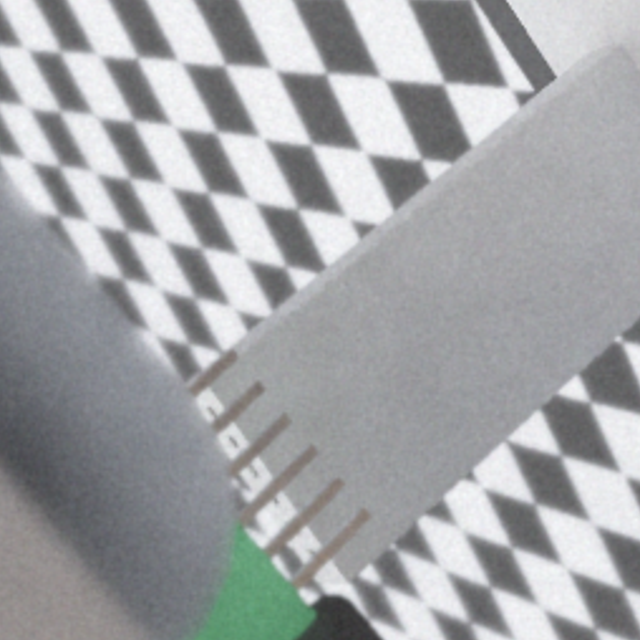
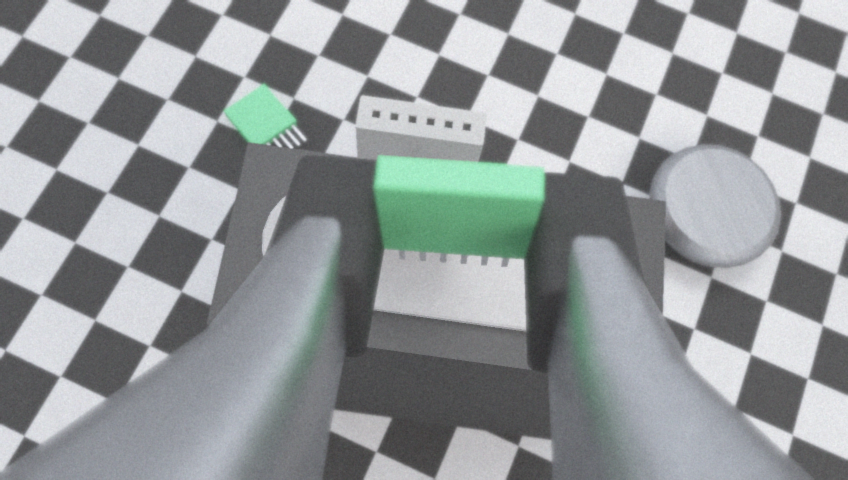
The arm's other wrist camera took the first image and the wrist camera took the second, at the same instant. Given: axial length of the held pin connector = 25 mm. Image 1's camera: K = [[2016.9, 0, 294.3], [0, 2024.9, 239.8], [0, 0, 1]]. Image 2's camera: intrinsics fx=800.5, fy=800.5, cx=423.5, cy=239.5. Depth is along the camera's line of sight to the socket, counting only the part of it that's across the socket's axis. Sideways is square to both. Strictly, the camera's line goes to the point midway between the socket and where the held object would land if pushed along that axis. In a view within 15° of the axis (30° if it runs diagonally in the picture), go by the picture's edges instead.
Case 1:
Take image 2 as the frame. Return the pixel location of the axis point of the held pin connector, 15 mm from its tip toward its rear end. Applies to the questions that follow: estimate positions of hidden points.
[456, 214]
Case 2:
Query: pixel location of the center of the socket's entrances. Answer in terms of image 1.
[263, 486]
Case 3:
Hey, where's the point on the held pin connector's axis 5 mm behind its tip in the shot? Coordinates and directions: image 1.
[243, 489]
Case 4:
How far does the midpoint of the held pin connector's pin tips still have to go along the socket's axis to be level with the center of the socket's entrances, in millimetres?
3.7 mm
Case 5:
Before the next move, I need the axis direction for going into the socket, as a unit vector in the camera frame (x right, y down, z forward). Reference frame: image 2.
[-0.06, 0.34, 0.94]
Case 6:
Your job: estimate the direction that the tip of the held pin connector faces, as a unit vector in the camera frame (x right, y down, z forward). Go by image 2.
[0.01, 0.35, 0.94]
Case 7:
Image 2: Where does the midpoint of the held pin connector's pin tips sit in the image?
[453, 260]
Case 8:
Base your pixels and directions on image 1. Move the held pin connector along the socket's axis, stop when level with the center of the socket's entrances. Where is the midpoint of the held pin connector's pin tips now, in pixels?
[343, 395]
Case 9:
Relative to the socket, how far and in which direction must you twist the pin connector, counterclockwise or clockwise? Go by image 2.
Twist it 3° clockwise.
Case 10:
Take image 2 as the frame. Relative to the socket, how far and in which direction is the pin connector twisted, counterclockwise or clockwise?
It's twisted 3° counterclockwise.
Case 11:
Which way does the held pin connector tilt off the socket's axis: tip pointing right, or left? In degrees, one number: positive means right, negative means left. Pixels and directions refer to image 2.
4
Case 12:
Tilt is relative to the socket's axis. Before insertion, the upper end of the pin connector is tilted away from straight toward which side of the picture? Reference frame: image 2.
Left
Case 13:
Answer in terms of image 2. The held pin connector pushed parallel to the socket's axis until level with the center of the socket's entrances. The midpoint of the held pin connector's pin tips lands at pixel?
[450, 269]
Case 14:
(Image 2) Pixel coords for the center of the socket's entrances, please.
[421, 120]
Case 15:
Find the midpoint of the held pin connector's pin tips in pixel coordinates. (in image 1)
[299, 433]
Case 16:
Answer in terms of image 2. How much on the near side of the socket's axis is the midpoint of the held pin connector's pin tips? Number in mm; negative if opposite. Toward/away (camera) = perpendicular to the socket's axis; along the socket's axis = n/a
20.7
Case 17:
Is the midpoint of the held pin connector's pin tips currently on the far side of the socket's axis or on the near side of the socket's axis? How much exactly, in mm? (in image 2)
near side, 20.7 mm
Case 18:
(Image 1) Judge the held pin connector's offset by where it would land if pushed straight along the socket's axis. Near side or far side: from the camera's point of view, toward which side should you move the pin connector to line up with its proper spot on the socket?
Far side
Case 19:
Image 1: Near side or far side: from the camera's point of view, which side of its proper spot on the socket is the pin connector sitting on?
Near side
